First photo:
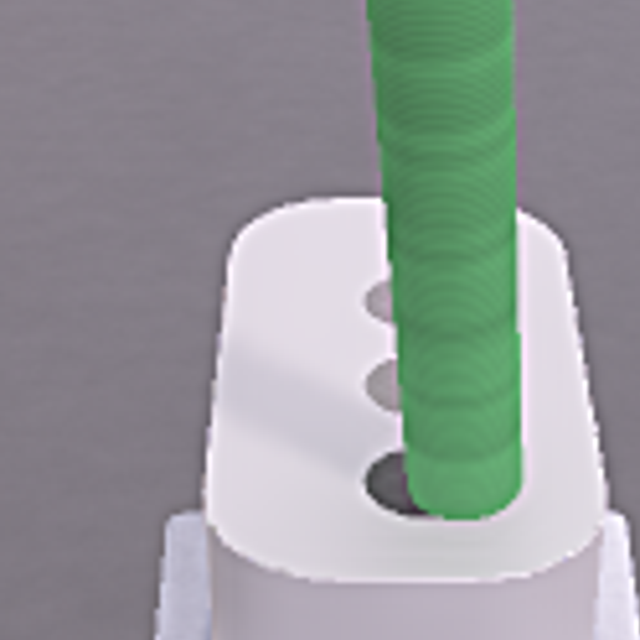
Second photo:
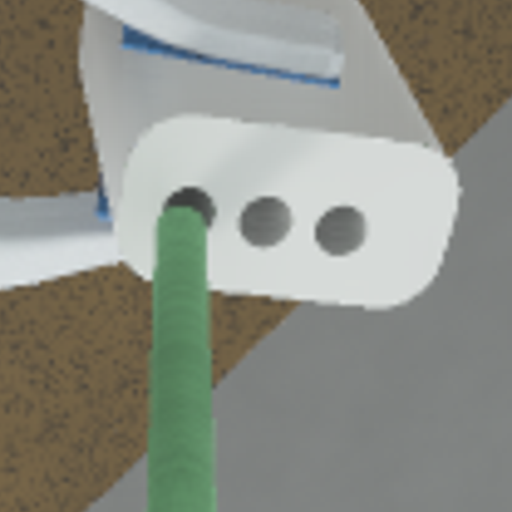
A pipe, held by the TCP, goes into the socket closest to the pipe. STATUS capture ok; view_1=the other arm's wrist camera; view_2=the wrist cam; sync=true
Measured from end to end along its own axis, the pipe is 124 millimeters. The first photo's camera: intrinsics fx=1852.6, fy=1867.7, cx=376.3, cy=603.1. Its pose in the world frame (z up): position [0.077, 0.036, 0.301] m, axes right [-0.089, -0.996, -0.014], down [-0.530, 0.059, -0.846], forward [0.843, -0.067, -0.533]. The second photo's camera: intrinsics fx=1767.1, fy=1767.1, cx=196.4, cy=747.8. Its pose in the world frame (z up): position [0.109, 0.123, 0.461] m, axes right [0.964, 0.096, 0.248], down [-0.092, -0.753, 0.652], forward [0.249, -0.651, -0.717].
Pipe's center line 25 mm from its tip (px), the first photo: (444, 97)
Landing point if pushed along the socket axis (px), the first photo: (464, 489)
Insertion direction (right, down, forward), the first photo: [0.00, 0.78, 0.63]
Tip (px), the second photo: (180, 230)
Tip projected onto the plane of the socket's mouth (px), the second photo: (180, 228)
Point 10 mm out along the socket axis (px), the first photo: (429, 331)
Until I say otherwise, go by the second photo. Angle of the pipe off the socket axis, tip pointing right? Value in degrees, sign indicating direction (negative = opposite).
+5
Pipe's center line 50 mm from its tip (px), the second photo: (181, 394)
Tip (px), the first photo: (465, 480)
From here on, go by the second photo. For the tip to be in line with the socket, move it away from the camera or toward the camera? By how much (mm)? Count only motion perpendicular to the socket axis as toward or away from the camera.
Toward, 1.7 mm
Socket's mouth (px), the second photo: (188, 213)
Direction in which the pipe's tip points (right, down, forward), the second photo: [-0.01, -0.59, 0.81]
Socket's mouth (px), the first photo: (426, 481)
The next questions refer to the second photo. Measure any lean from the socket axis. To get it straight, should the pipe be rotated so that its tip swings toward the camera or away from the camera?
Toward the camera
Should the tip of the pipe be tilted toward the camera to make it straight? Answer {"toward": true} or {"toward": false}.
{"toward": true}
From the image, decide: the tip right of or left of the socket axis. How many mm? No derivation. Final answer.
Left, 1.6 mm
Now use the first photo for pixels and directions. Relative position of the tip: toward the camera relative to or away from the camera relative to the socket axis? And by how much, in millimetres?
Toward, 0.6 mm
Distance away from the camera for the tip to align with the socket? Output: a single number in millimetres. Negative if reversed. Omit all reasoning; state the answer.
+0.6
